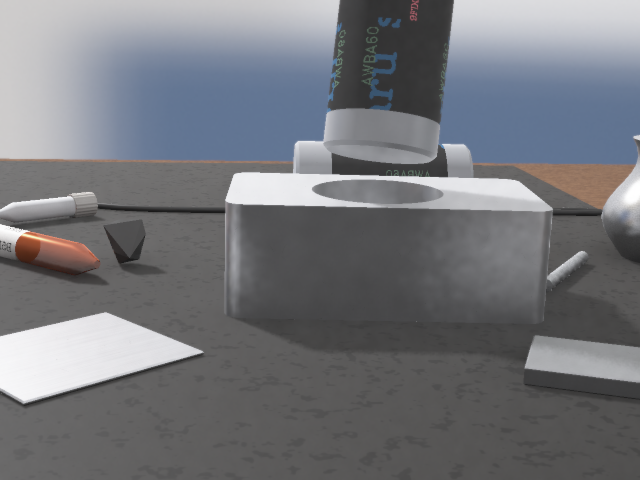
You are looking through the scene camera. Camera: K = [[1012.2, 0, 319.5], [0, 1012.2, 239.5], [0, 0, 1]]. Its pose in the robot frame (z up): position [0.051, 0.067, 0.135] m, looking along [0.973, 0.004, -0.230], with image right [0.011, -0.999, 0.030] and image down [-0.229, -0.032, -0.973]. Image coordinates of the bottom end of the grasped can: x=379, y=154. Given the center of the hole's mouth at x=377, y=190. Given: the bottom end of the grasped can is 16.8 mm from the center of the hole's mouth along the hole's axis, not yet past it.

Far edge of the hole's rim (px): x=377, y=179
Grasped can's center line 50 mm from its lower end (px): x=391, y=48
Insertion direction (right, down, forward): [-0.03, 0.97, 0.23]
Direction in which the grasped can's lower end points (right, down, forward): [-0.11, 0.99, -0.05]
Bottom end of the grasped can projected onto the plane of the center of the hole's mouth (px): x=377, y=190
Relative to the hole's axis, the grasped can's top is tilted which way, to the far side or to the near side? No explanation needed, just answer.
Far side
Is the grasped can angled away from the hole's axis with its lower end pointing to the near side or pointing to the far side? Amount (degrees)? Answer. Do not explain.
Near side, 16.7°
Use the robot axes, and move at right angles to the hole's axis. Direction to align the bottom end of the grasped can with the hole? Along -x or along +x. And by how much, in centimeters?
Unclear from this view: somewhere between 0.40 cm -x and 0.70 cm +x. I'd look again from closer, or from another side.
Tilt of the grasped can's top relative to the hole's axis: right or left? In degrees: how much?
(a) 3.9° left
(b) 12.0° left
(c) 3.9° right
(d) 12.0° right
c
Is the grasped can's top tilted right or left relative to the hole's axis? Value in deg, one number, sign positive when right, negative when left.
3.9
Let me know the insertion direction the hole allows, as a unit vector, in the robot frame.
[0.00, 0.00, -1.00]
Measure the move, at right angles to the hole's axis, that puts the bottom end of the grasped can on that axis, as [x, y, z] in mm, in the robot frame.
[-0.3, 0.1, 0.0]
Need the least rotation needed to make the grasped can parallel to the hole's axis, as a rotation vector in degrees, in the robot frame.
[-5, -16, 0]
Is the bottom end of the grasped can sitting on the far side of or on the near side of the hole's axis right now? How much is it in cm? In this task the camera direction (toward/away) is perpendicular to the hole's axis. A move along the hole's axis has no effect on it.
Hard to tell from this view: somewhere between 0.30 cm to the near side and 0.90 cm to the far side. A closer look or another angle would help.
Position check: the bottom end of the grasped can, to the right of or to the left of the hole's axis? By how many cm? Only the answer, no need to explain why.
Right, 0.01 cm
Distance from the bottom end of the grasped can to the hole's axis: 0.03 cm
